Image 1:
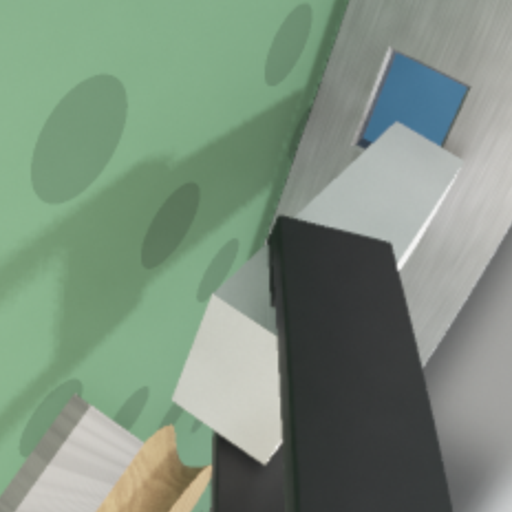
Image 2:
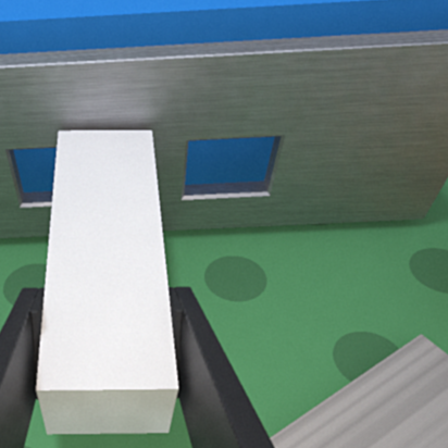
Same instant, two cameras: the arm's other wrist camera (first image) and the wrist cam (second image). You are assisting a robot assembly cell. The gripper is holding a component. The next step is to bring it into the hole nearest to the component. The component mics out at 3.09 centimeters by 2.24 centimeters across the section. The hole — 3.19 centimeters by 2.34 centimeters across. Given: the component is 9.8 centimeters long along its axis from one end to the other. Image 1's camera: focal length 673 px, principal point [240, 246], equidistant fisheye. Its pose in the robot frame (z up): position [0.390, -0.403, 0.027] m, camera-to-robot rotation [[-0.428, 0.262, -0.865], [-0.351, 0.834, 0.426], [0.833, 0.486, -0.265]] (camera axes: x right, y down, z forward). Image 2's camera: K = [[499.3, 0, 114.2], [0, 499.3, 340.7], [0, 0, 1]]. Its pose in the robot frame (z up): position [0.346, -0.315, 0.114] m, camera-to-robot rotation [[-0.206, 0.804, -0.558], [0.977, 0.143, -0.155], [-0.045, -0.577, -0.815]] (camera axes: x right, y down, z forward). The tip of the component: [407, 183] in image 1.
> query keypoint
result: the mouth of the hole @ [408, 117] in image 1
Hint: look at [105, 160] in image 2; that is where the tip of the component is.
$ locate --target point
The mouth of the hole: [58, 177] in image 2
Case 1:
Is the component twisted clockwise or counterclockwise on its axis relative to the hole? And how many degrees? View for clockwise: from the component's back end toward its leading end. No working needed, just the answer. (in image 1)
Clockwise, 3°

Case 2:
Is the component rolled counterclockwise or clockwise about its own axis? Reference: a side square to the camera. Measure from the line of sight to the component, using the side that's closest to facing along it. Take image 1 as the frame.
Counterclockwise

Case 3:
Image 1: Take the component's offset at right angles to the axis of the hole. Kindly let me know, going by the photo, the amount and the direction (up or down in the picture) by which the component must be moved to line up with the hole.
Up, 19 mm

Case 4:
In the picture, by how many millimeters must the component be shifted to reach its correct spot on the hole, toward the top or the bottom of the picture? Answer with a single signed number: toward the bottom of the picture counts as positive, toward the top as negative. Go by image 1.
-19 mm
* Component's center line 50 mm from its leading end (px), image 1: [344, 262]
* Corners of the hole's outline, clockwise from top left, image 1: [391, 51], [466, 88], [423, 182], [354, 145]
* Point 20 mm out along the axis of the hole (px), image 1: [386, 139]
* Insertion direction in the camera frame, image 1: [0.50, -0.44, 0.75]
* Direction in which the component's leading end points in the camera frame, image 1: [0.50, -0.44, 0.75]
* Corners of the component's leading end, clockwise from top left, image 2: [58, 130], [151, 130], [147, 186], [63, 186]
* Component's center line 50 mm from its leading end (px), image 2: [106, 264]
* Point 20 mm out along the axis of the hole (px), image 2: [55, 214]
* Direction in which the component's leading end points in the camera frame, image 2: [-0.02, -0.82, 0.58]
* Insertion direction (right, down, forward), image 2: [-0.02, -0.82, 0.58]
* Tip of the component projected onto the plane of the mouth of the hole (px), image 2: [105, 156]
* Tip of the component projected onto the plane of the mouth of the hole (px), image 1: [410, 180]

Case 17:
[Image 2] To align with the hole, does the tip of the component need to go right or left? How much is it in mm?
Left, 16 mm
